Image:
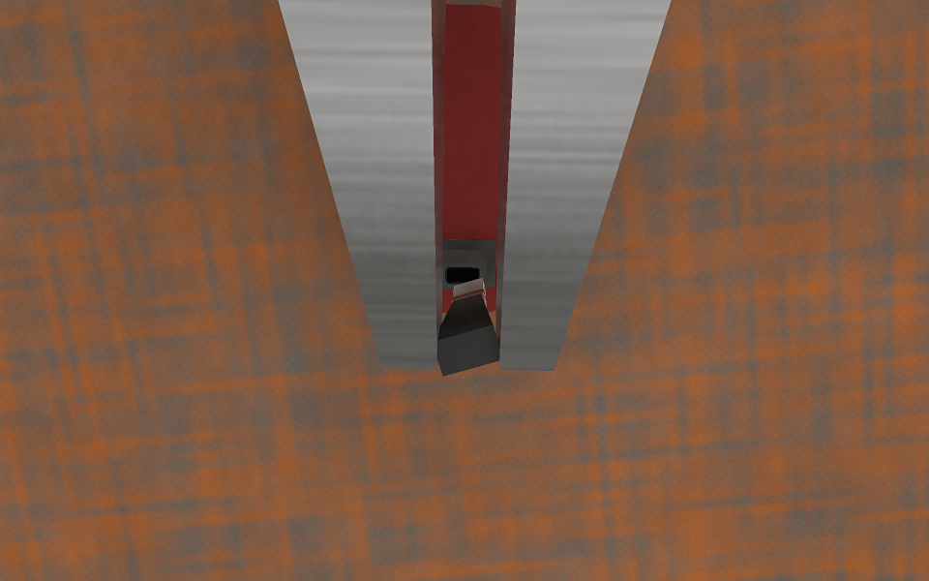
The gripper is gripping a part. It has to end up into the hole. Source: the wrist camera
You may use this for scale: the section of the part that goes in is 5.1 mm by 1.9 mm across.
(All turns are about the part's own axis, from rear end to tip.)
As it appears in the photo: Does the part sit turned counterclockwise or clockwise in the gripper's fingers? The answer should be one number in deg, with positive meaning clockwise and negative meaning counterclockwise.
-17

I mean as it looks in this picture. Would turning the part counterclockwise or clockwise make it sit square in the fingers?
clockwise
